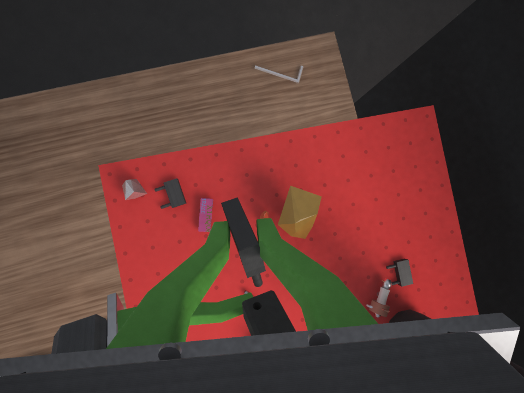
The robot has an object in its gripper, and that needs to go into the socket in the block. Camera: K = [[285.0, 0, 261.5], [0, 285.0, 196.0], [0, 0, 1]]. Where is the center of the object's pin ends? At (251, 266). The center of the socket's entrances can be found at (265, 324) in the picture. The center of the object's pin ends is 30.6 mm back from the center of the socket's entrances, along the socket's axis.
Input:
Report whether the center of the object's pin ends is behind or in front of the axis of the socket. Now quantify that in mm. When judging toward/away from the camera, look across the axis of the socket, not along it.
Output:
18.7 mm behind

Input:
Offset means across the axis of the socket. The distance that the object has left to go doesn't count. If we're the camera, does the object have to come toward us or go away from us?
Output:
toward us

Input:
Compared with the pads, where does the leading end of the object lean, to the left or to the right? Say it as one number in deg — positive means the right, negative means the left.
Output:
9

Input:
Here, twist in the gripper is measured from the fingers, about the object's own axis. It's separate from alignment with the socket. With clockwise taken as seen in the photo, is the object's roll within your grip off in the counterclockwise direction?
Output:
Yes

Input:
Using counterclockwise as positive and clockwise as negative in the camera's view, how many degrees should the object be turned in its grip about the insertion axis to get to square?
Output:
-14°

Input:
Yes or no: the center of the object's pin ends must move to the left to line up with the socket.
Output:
no

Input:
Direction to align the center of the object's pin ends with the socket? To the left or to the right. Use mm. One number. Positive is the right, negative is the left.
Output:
6.6

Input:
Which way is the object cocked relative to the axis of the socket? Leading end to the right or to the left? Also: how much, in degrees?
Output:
8° right

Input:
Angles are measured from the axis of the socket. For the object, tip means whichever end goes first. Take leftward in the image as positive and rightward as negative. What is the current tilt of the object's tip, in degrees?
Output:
-8°

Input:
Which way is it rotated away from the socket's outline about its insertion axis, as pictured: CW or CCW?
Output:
CW

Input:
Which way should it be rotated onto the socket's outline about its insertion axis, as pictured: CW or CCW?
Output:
CCW
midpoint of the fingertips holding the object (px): (243, 228)
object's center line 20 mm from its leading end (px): (244, 242)
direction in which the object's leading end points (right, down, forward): [0.17, 0.77, 0.61]
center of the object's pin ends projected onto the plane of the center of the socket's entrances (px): (253, 297)
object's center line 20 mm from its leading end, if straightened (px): (249, 241)
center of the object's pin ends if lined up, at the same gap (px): (264, 293)
